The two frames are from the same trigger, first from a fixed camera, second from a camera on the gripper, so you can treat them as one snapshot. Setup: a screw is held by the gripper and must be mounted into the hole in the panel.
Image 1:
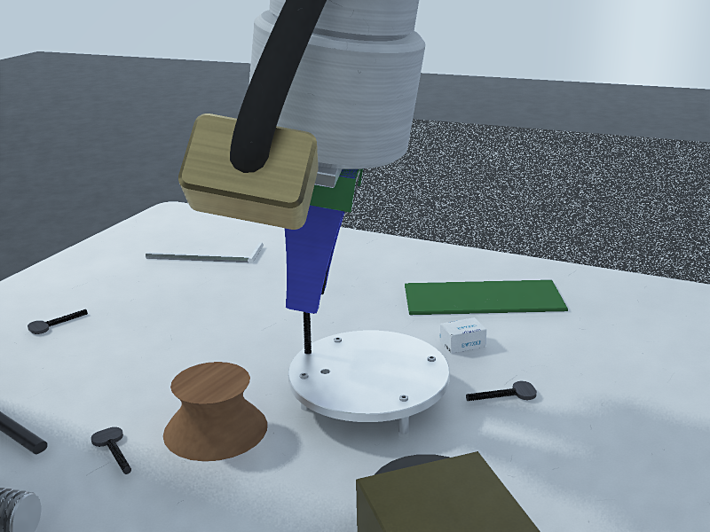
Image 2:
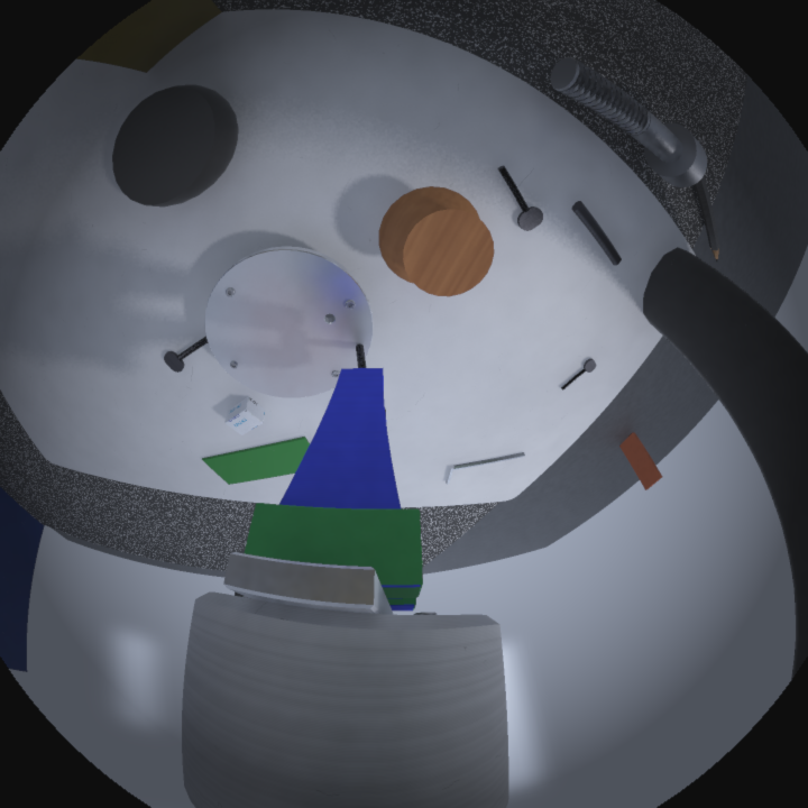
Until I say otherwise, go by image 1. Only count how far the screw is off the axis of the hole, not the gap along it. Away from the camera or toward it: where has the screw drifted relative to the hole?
Away from it
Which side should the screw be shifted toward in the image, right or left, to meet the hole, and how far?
Right, 8.6 mm
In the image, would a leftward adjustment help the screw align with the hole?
No
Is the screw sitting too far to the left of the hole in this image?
Yes
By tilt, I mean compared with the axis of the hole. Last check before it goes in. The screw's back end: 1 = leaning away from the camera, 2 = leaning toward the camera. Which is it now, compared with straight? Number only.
1
